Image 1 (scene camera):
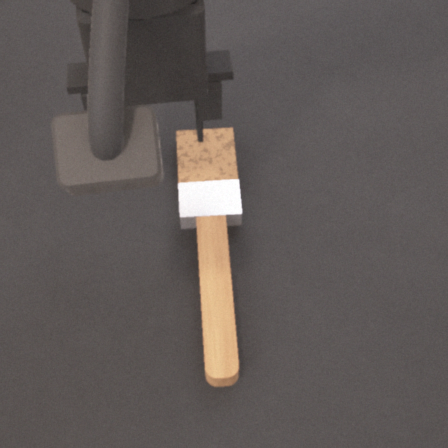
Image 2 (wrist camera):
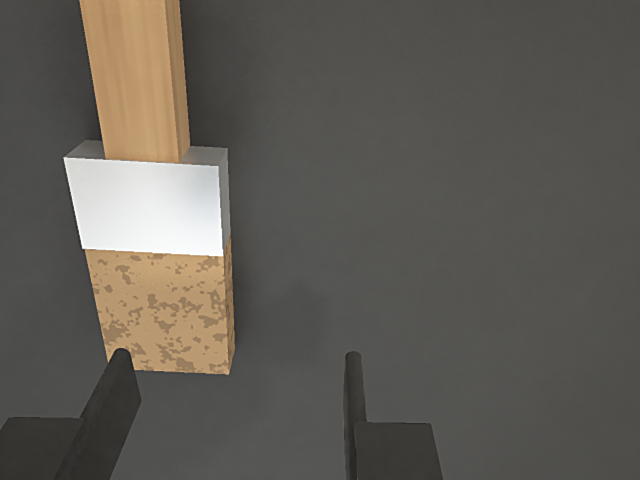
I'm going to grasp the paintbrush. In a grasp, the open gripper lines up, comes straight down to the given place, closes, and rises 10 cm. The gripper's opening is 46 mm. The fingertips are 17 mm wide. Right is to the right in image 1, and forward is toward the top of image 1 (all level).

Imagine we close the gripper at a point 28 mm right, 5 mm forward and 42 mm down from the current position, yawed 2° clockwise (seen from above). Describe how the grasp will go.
It's held firmly, and lifts cleanly.
